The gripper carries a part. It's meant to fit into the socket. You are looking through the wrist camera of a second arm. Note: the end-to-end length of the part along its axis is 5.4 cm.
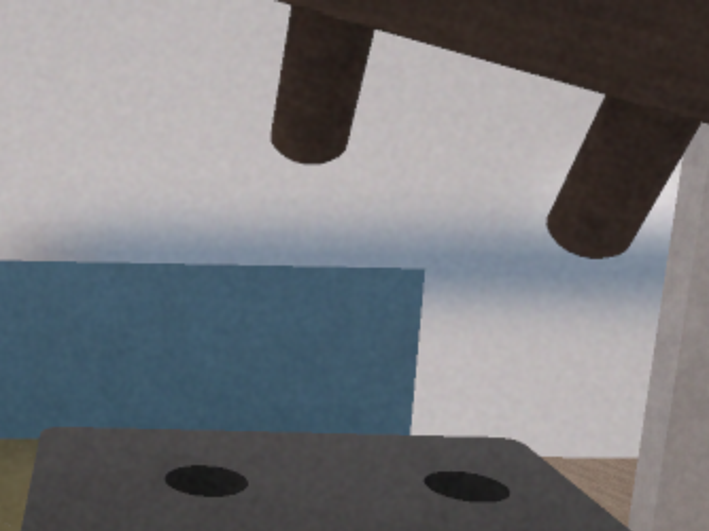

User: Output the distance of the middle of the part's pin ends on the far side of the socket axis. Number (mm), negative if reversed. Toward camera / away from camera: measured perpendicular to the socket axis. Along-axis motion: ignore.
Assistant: 5.4
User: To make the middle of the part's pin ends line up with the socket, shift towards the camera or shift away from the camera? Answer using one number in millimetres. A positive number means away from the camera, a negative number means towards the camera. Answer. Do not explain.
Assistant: -5.4
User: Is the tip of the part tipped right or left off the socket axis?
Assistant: Left
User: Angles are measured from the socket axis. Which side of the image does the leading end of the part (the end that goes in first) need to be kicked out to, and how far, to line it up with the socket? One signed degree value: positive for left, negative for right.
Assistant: -8°
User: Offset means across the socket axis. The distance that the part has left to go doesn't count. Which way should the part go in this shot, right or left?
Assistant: It should go left.
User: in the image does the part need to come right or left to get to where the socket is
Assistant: left
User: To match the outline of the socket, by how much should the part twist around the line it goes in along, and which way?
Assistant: Anticlockwise, 29°.
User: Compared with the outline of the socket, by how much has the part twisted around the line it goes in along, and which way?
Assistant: Clockwise, 29°.
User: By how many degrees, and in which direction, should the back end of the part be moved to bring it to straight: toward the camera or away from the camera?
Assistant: 31°, away from the camera
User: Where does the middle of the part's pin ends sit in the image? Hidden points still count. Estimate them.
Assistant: (441, 188)
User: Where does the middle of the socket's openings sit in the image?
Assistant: (337, 483)
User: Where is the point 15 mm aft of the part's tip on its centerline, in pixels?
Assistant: (497, 26)
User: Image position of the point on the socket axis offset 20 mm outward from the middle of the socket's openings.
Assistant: (364, 283)
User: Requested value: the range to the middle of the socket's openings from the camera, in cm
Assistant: 9.5 cm
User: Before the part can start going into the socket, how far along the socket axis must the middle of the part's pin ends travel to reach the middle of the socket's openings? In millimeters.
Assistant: 28.2 mm
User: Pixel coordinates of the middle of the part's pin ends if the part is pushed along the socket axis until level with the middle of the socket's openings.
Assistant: (395, 472)
